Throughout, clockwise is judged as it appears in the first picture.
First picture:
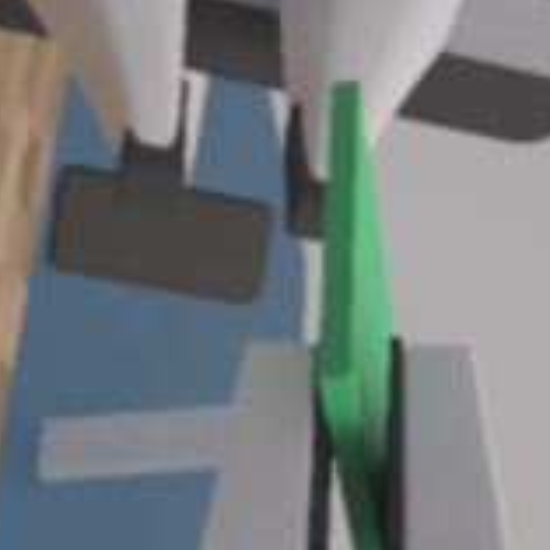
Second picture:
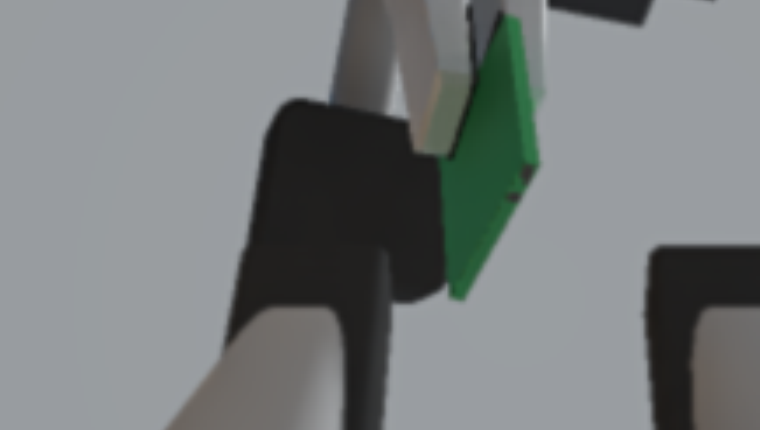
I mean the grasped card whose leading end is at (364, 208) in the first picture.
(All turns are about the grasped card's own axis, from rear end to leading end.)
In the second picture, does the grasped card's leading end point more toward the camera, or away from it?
Toward
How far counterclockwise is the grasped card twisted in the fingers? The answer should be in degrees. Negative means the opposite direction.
8
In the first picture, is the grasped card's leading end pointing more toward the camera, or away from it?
Away
